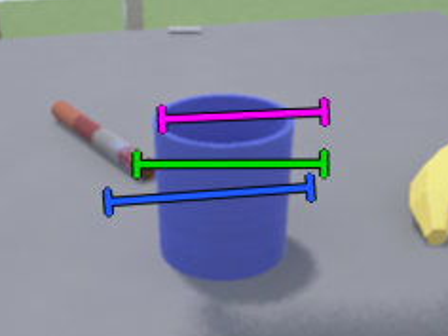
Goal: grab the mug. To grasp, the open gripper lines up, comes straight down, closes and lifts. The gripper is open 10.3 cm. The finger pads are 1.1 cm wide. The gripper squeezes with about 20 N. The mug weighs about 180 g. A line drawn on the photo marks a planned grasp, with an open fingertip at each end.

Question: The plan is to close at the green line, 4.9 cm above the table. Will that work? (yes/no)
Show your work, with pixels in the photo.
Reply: Open fingertips: (136, 164) and (324, 163)
Way in: clear.
The fingers overlap it by 2.9 cm from their tips.
Width at the pads: 7.2 cm
Once gripped, the pads press on it head-on.
Weight: about 180 g
Center of mass: (226, 190), 0.2 cm horizontally from the middle of where it's gripped
The pads can hold that.
Answer: yes
